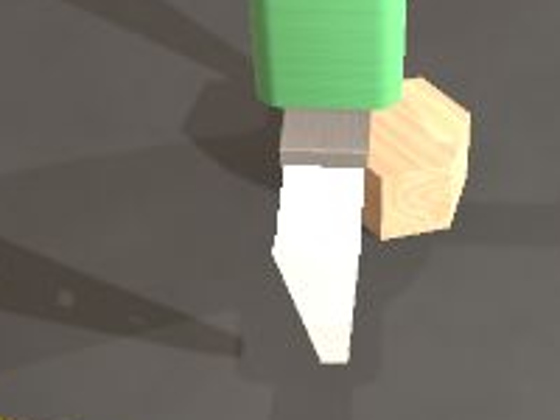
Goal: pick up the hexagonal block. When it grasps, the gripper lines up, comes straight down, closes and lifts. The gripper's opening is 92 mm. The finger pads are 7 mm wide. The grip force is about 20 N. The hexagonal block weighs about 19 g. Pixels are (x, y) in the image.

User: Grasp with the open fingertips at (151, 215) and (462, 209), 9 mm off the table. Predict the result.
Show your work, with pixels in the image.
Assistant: Way in: clear.
The fingers overlap it by 20 mm from their tips.
They only catch its edge, so the first finger pushes it aside.
Answer: A finger catches its edge, and pushes it aside.
